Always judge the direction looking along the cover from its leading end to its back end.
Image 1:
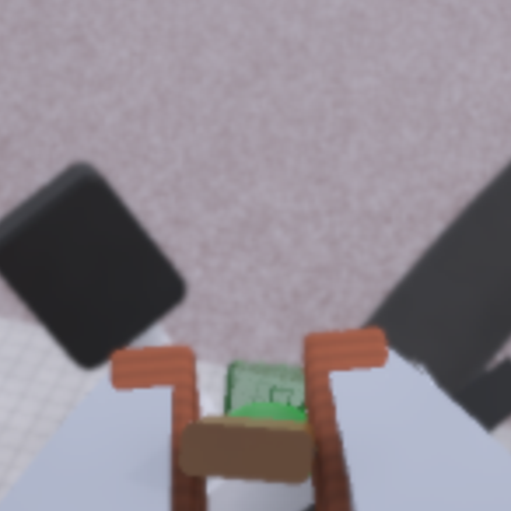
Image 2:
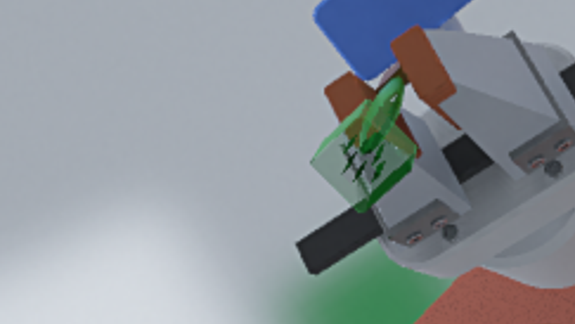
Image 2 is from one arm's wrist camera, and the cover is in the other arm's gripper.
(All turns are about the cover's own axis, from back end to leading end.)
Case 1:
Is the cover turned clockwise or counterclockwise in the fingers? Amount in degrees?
Counterclockwise, 9.5°
